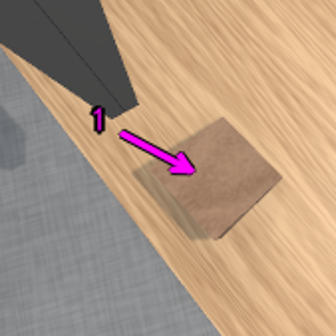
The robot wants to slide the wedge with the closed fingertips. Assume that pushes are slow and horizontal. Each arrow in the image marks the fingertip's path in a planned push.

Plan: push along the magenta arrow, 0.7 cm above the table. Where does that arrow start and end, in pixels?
From (123, 134) to (190, 170)

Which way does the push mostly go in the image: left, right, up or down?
right

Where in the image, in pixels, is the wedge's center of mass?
(211, 182)

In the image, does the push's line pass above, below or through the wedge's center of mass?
Through it

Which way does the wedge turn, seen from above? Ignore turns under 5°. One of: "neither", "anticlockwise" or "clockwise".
neither
